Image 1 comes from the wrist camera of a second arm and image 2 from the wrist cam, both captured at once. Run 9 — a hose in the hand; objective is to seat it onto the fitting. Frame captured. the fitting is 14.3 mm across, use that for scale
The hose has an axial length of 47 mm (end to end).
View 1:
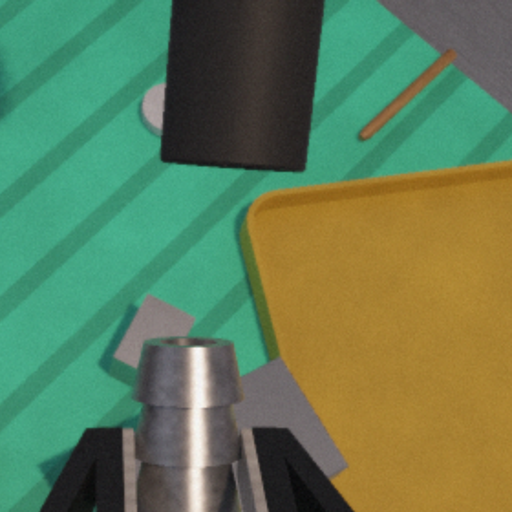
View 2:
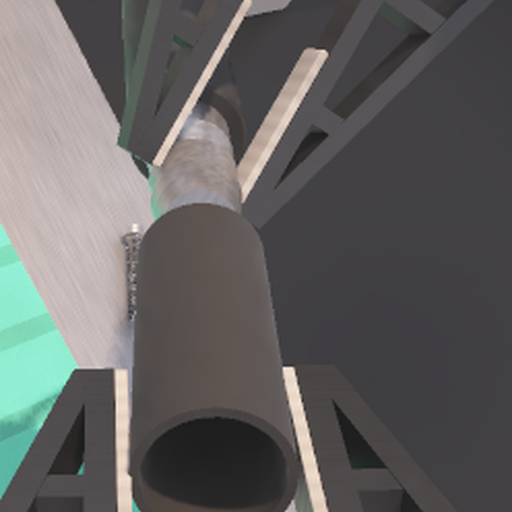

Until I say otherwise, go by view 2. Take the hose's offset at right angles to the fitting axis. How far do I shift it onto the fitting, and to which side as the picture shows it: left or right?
0.7 mm to the right
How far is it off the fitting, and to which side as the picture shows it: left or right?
0.7 mm to the left
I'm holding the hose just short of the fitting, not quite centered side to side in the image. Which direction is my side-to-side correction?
Rightward.
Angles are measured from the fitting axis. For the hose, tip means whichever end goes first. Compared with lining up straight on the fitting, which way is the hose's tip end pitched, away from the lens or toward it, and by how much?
Away from the lens, 4°
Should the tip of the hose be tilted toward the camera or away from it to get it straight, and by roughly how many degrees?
Toward the camera, 4°
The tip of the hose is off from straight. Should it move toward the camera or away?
toward
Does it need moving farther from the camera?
Yes.
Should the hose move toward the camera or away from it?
away
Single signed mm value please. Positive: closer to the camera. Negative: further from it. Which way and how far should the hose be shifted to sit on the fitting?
-5.8
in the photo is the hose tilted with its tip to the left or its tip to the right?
right
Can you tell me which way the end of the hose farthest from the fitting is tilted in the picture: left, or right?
Left
